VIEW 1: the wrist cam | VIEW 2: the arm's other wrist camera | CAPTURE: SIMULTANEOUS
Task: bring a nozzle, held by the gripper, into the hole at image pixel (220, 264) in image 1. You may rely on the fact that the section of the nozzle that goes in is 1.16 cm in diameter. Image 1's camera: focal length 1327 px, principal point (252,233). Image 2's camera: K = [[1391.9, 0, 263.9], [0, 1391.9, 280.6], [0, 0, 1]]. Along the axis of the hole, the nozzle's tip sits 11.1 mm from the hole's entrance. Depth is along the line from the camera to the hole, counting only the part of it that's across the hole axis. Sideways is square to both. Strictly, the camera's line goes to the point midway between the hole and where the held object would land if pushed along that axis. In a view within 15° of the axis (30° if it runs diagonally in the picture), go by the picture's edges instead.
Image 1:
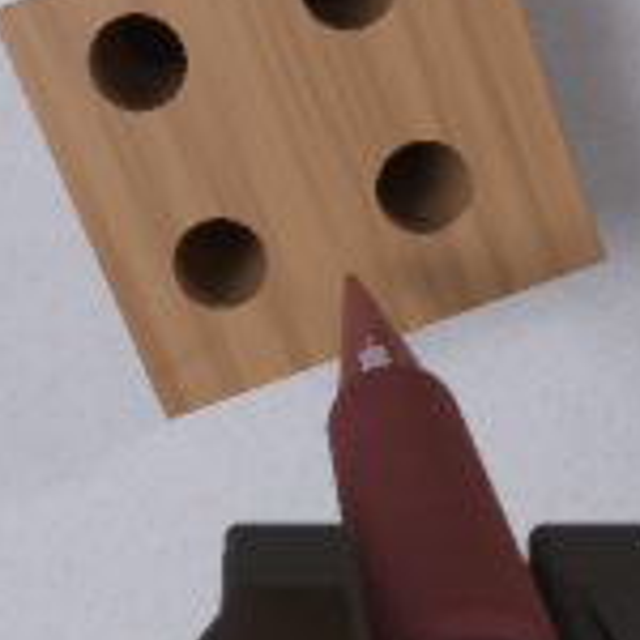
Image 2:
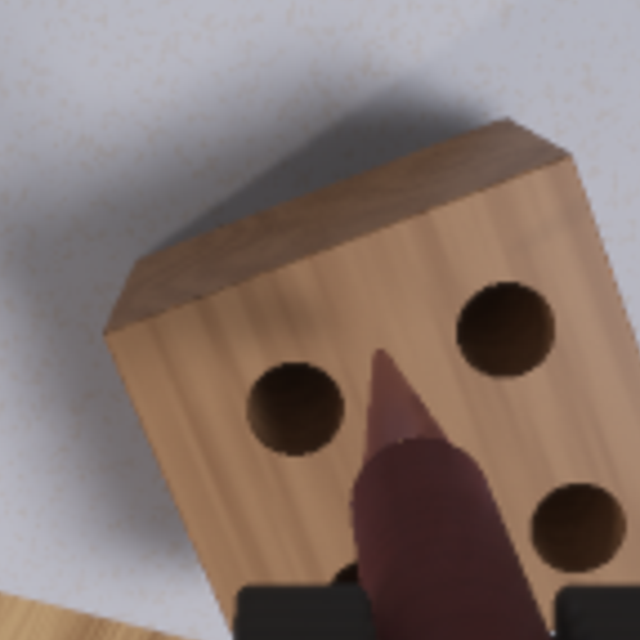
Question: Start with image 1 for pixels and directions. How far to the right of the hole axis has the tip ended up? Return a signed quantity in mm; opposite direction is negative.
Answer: 18

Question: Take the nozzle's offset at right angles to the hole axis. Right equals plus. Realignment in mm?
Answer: -18 mm

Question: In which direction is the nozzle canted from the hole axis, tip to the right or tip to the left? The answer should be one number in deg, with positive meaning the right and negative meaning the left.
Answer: -1

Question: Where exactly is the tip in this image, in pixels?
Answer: (351,280)

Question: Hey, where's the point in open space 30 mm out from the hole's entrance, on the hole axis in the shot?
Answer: (214,330)

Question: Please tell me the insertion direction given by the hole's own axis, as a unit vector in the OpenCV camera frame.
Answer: [0.00, -0.25, 0.97]

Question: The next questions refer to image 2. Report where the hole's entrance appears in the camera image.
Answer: (505,330)

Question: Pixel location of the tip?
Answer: (381,357)

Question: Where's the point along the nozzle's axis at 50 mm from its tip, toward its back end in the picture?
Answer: (418,495)

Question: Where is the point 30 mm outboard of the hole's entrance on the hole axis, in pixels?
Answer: (548,392)

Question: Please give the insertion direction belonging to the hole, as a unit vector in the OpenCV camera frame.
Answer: [0.00, -0.21, 0.98]

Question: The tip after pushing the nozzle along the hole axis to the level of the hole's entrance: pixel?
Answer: (374,336)

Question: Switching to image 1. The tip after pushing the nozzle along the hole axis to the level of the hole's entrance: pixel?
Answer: (346,258)
